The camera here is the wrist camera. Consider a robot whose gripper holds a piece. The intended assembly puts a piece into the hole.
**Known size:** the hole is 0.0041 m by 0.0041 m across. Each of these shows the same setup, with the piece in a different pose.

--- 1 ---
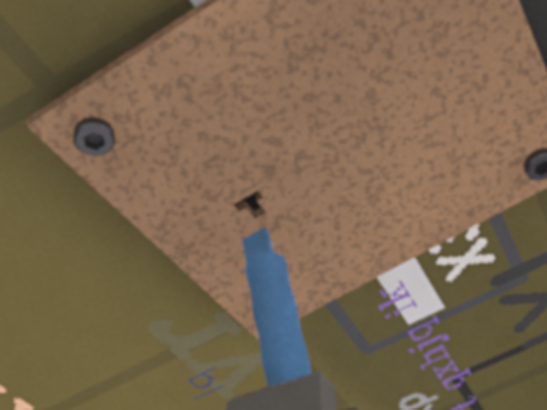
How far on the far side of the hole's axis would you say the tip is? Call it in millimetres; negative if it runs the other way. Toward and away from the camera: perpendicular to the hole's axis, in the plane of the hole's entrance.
0.0
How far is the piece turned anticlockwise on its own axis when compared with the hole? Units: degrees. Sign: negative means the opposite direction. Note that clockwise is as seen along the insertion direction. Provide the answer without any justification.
0
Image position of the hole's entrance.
[253, 206]
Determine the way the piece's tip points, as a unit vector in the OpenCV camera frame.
[-0.20, -0.76, 0.62]

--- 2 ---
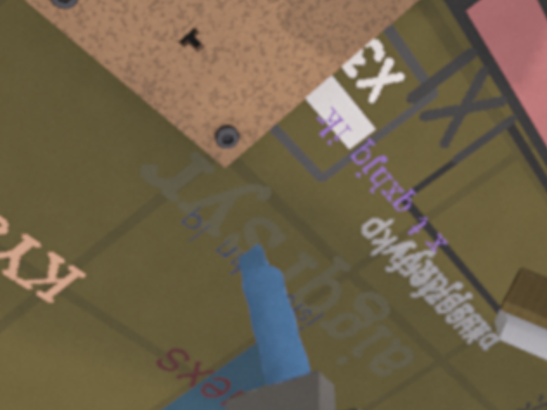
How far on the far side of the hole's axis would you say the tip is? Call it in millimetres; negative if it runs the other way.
-0.3
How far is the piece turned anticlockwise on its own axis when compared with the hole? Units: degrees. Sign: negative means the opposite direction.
-1
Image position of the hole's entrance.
[193, 42]
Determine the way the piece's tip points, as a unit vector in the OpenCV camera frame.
[-0.23, -0.69, 0.68]

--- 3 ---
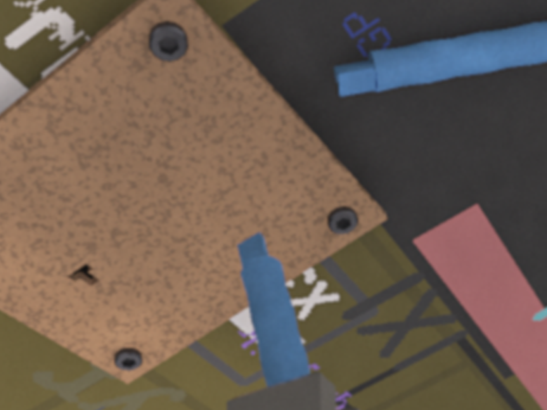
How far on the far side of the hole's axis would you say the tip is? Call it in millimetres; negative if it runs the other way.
-19.6
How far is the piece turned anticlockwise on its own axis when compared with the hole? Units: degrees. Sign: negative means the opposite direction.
-5
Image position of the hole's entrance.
[86, 276]
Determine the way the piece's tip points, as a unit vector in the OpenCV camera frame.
[-0.23, -0.74, 0.63]

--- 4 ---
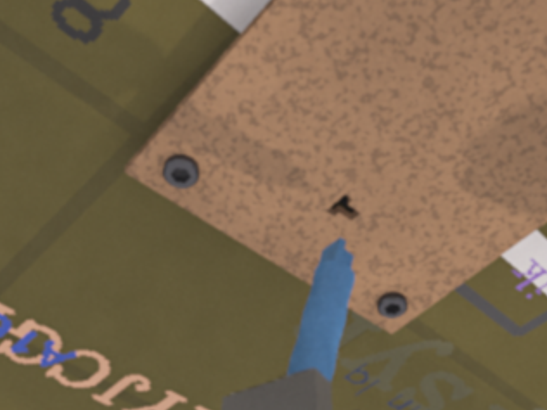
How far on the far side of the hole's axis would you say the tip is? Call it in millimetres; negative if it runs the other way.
-0.5
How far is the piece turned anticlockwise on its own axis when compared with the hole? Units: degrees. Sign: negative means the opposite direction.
-1
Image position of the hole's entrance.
[345, 209]
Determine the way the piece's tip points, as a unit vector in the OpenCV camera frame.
[0.17, -0.74, 0.65]
